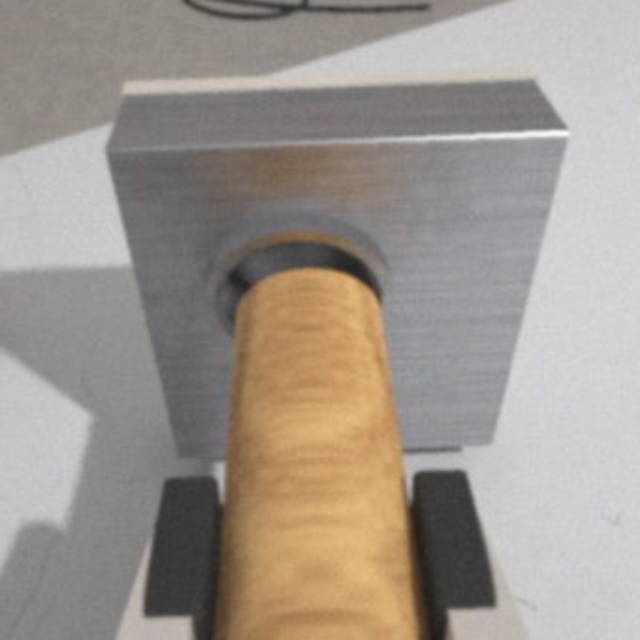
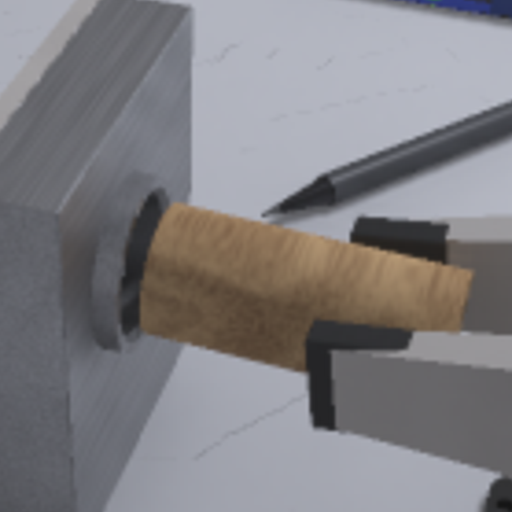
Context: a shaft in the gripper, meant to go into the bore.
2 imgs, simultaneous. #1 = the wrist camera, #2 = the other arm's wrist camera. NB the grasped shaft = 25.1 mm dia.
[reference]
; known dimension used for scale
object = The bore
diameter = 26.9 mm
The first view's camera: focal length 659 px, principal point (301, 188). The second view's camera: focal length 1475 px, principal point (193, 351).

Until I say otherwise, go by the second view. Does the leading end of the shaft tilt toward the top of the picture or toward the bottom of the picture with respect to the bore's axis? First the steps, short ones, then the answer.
Leading end at (161, 268)
30 mm back along its center line: (317, 306)
If it were straight, that would be at (318, 299)
The difference has a component of 6.4 px toward the bottom of the picture
At about 5.51 px/mm, that's 6.4 / 5.51 = 1.2 mm
Its tail end leans asin(1.2 / 30) = 2° that way, so its leading end points toward the top of the picture
Final answer: Up
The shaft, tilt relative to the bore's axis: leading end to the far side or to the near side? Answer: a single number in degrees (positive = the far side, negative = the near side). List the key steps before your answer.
If it were straight, the shaft would be seen about 76° from end-on
It's seen about 77° from end-on
Its tail end leans 77 - 76 = 1° to the far side, so its leading end points to the near side
Final answer: -1
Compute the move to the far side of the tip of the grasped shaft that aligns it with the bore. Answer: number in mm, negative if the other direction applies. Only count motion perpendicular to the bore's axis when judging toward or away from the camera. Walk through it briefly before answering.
The second view: leading end at (161, 268), bore at (146, 265)
The first view: leading end at (308, 319), bore at (298, 304)
Let g be the gap along the axis, d the offset away from the second view's camera, and s the offset downward in the second view
s ≈ 0.0 mm
In the second view it looks 2.9 mm out along the axis: 0.97 g + 0.26 d = 2.9
In the first view it looks 1.6 mm across the axis (right is positive): 0.78 d - 0.63 s = 1.6
Solving: g = 2.4 mm, d = 2.1 mm
Final answer: -2.1
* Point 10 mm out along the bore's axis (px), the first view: (300, 349)
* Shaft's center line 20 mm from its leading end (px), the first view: (312, 423)
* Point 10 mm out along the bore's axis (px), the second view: (198, 275)
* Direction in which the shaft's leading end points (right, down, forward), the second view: [-0.95, -0.24, 0.20]
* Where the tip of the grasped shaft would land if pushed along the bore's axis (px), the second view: (149, 265)
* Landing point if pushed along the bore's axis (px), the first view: (307, 309)
